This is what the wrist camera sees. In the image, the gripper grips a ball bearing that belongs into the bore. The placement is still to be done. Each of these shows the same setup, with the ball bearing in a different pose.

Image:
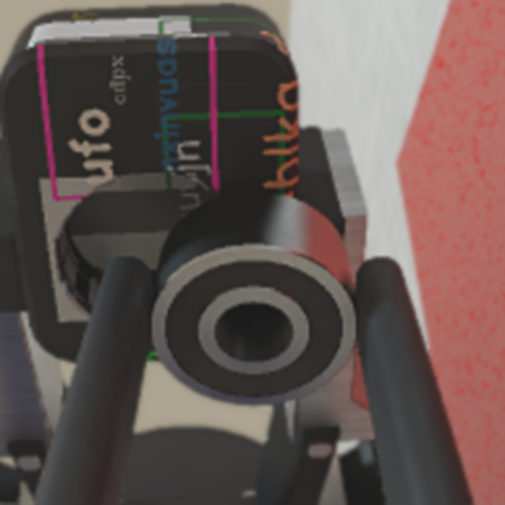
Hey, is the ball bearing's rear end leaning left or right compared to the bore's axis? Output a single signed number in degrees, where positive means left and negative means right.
5

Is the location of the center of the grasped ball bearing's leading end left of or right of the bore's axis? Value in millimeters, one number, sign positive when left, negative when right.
-13.8

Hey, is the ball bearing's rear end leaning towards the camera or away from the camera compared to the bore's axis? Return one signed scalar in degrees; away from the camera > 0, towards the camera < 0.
1

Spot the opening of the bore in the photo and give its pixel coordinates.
(155,261)

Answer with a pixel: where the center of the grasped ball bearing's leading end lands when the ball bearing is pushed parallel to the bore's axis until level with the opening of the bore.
(252,266)

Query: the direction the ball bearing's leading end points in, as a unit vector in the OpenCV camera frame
[0.00, -0.46, 0.89]

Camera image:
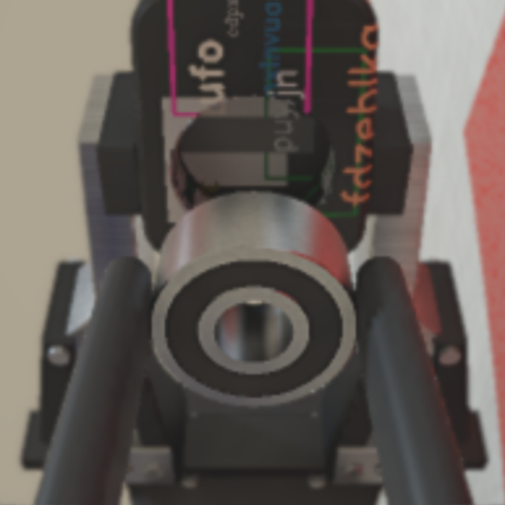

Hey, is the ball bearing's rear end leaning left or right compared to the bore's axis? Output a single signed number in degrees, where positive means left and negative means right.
0

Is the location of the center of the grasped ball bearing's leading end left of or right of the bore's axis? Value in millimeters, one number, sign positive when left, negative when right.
0.0

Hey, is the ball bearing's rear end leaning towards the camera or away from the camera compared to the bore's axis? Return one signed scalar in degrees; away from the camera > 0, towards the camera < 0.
0

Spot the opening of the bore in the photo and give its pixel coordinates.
(253,172)

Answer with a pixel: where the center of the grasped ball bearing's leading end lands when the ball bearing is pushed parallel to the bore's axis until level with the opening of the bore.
(253,172)

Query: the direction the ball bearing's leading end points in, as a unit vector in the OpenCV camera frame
[0.00, -0.45, 0.89]

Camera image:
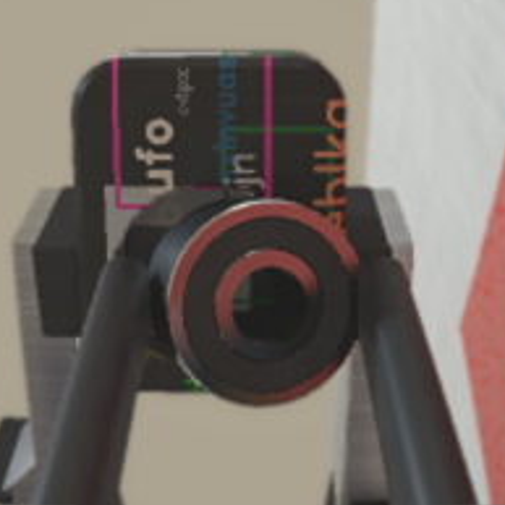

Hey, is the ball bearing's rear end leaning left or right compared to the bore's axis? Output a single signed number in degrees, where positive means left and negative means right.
-17

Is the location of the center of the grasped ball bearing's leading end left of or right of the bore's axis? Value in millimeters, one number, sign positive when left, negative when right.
-4.6

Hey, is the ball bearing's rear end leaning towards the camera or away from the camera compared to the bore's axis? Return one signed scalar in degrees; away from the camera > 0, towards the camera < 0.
-14

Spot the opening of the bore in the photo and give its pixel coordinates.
(208,277)

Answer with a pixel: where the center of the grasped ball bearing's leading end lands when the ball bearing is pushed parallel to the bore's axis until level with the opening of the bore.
(239,279)

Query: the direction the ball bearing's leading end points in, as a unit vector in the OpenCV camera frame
[-0.32, 0.03, 0.95]

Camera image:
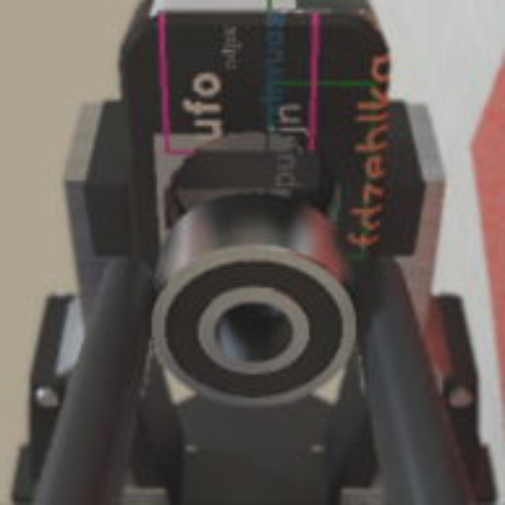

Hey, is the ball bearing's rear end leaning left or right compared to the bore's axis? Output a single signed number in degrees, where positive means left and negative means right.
0

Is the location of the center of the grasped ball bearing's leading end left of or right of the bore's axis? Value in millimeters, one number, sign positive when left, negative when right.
0.0

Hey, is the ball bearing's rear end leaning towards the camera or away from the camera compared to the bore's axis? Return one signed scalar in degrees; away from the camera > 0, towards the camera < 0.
0

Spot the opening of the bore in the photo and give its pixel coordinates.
(253,213)

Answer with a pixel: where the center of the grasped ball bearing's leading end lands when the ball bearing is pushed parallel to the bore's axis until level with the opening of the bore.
(253,213)

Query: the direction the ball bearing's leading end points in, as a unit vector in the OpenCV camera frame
[0.00, -0.46, 0.89]

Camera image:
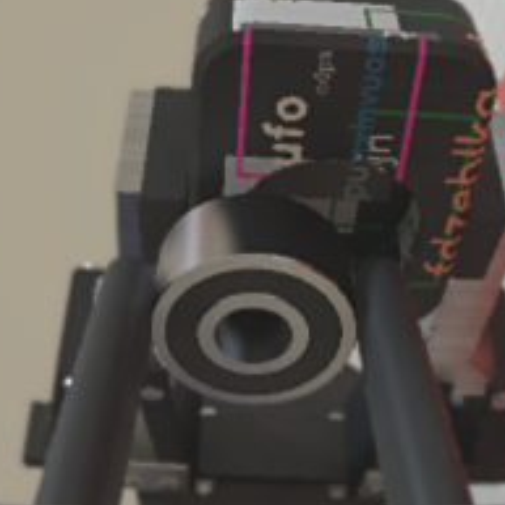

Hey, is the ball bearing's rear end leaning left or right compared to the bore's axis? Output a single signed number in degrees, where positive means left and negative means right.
0

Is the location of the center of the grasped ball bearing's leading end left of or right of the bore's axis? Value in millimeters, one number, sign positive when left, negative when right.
10.5

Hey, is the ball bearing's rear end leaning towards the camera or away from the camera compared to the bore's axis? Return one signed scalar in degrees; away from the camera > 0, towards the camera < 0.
-4

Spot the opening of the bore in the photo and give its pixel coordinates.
(326,239)

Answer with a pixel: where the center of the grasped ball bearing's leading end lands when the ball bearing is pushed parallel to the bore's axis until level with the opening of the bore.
(254,249)

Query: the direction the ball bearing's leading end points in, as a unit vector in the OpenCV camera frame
[0.01, -0.52, 0.85]

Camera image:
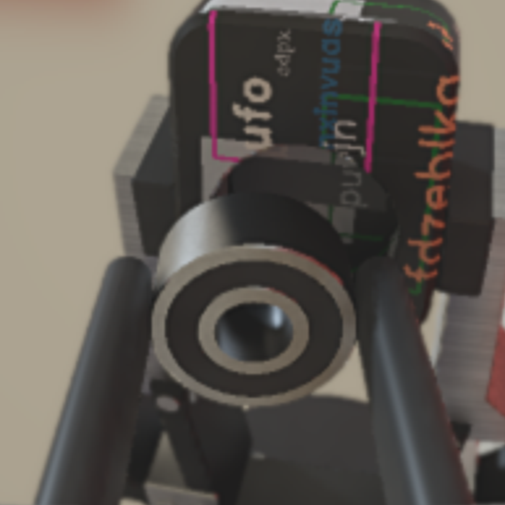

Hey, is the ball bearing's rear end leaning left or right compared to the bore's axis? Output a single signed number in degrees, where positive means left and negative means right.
-12

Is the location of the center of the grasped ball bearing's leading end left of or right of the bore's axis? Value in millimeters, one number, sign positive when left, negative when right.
4.7

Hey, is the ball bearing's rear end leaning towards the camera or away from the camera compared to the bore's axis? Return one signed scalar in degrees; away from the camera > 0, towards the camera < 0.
-4

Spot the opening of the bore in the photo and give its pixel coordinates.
(303,231)

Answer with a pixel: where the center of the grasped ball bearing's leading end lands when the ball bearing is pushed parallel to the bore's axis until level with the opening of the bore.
(265,242)

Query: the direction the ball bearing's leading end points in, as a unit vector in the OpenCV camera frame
[0.00, -0.46, 0.89]

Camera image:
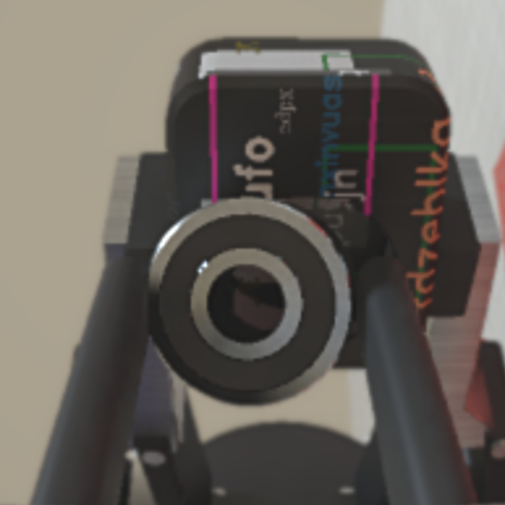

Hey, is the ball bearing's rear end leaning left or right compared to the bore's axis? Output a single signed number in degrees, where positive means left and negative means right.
8

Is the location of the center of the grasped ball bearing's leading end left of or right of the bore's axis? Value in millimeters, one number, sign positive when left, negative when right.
6.3

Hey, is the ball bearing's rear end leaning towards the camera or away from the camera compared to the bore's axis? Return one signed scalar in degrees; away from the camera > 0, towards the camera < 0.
-31

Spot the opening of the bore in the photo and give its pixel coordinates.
(304,278)

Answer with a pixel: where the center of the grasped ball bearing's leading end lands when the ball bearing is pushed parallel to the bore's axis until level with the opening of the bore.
(261,264)

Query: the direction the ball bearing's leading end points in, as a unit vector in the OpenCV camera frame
[0.17, 0.07, 0.98]

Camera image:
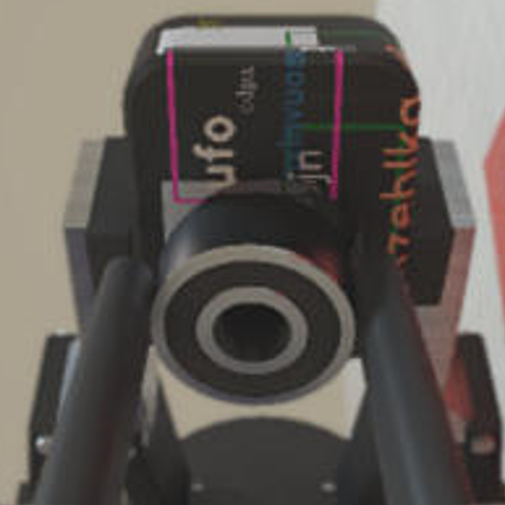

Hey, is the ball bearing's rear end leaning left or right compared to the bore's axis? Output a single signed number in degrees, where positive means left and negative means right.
3

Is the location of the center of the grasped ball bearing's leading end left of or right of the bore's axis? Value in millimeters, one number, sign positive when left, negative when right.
1.9

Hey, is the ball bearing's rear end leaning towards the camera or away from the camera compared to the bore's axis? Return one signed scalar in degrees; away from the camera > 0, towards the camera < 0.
0

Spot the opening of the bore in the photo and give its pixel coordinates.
(269,264)

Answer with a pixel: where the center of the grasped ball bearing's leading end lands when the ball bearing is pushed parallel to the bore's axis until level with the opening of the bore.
(256,259)

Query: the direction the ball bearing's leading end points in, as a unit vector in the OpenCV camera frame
[0.05, -0.46, 0.89]
